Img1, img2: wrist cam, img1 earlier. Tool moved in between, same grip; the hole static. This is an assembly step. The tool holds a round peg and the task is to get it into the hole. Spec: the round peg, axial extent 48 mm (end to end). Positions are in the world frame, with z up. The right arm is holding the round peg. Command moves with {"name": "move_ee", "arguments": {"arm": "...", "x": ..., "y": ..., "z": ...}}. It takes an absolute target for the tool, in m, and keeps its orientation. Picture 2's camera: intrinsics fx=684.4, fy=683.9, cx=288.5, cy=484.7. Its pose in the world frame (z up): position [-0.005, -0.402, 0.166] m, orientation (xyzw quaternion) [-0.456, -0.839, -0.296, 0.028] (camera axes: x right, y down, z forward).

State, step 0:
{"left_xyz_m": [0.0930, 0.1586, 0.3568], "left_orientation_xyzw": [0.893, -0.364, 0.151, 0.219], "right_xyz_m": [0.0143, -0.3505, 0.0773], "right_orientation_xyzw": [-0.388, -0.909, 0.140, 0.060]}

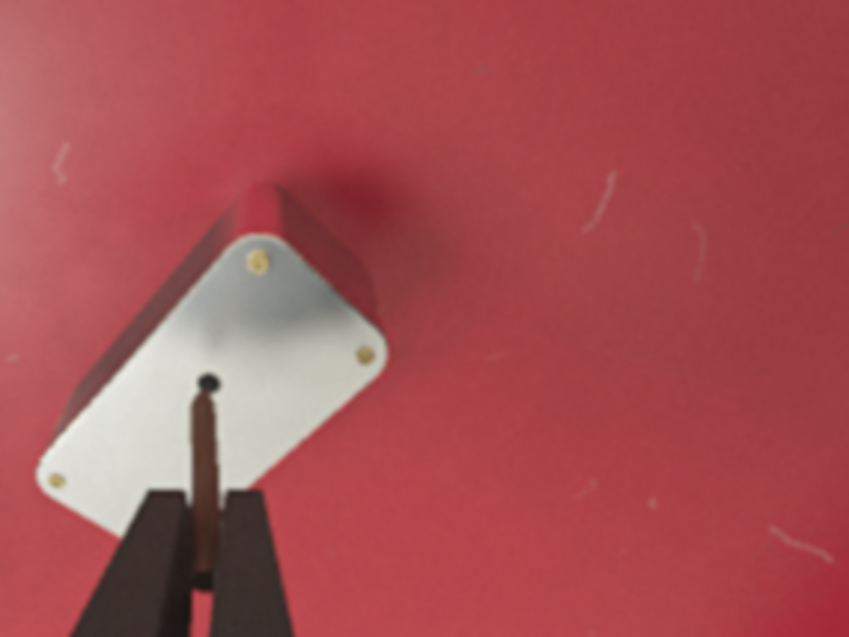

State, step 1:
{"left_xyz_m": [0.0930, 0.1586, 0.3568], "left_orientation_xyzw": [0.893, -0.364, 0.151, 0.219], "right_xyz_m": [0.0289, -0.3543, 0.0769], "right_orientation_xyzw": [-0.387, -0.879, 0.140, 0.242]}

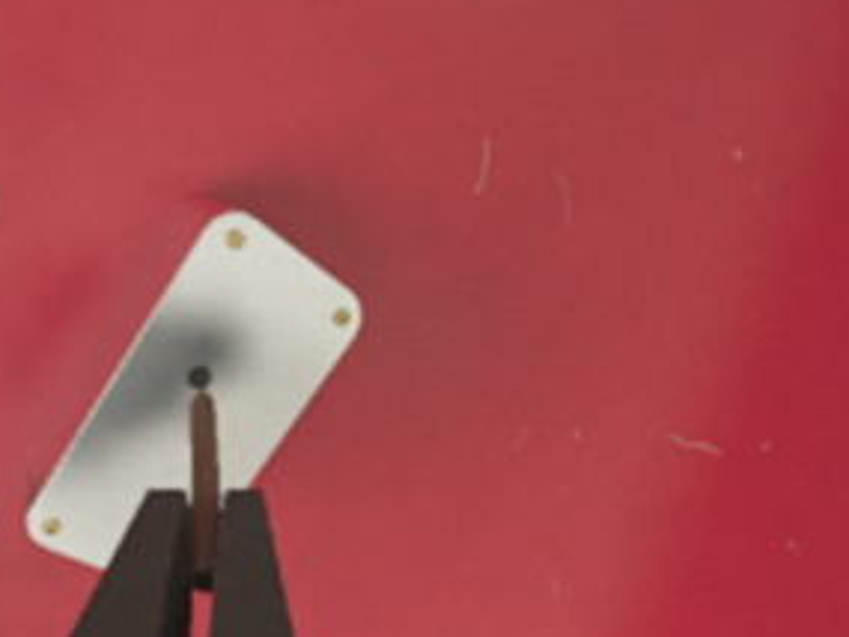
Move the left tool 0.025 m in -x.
{"name": "move_ee", "arguments": {"arm": "left", "x": 0.0680, "y": 0.1586, "z": 0.3568}}
